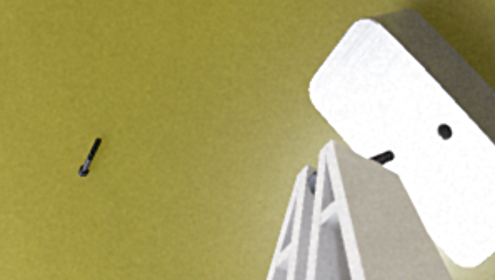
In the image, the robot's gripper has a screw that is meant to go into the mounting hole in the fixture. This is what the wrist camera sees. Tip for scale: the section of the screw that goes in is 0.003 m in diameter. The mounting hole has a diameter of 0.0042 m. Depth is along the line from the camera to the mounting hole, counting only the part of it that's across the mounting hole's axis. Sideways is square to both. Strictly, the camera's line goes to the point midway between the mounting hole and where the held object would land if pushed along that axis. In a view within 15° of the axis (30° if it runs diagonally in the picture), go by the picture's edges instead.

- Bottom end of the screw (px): (390, 155)
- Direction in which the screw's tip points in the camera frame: [0.60, -0.25, 0.76]
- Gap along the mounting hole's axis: 26.3 mm
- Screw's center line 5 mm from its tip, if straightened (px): (379, 161)
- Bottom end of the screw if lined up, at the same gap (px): (394, 161)
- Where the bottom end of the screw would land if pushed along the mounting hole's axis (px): (440, 126)
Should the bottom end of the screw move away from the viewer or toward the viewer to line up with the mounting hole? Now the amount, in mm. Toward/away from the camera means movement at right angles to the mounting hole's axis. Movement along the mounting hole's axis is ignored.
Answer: 0.2 mm toward
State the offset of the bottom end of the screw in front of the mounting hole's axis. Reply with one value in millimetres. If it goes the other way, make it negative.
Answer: -0.2
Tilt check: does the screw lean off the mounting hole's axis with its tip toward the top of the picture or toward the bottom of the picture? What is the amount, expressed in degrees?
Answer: 5° down
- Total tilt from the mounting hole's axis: 5°
